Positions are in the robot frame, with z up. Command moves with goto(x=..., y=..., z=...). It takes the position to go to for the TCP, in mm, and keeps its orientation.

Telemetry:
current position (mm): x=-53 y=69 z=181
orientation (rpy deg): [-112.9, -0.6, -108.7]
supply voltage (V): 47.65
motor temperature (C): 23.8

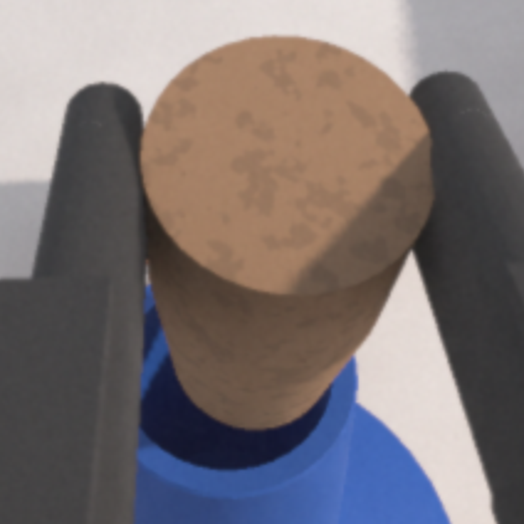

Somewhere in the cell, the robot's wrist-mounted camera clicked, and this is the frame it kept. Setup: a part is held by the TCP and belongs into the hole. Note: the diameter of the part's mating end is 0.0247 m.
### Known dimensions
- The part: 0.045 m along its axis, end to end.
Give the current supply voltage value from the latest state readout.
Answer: 47.65 V
